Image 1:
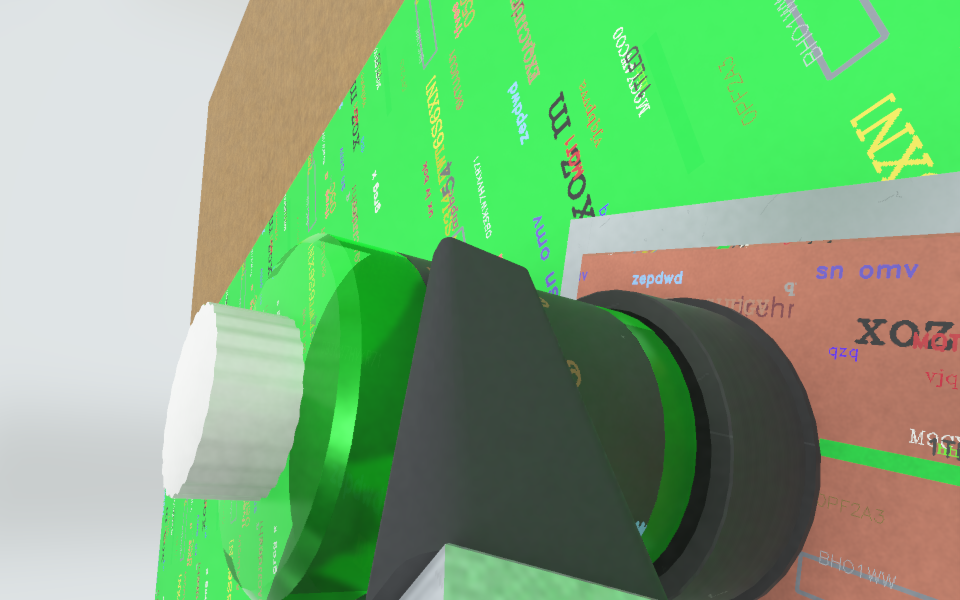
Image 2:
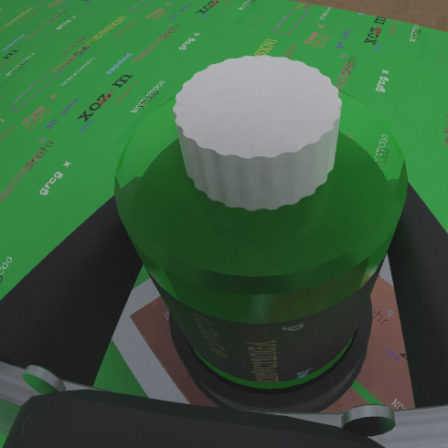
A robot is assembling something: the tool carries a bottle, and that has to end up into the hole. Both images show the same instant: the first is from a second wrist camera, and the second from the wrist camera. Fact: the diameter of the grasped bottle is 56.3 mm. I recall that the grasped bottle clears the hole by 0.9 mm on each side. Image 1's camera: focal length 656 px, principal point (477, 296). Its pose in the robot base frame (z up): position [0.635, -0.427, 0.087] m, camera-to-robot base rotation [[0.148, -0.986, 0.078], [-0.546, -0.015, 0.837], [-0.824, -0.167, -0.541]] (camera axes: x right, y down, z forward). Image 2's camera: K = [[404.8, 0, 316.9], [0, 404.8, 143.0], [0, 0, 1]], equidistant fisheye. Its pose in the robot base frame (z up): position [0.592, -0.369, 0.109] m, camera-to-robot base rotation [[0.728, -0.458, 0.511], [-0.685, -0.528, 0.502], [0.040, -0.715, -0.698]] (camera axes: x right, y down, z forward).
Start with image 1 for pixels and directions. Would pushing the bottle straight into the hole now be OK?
Not yet. Swing the bottle's rear end 2° toward the bottom of the picture, pivoting on its leading end. Then slide it straight in.
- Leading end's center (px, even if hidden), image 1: (590, 442)
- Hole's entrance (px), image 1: (594, 443)
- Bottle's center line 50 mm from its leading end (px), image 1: (377, 418)
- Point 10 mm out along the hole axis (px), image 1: (559, 441)
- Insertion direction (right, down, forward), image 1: [0.82, 0.17, 0.54]
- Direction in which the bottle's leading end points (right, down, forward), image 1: [0.82, 0.20, 0.54]
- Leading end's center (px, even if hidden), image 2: (269, 305)
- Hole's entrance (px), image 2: (269, 307)
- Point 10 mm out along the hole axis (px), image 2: (267, 294)
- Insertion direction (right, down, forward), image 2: [-0.04, 0.71, 0.70]
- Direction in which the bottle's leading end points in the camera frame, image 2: [-0.07, 0.73, 0.68]
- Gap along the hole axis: 1.1 mm
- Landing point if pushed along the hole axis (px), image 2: (269, 306)
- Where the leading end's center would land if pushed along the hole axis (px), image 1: (594, 442)
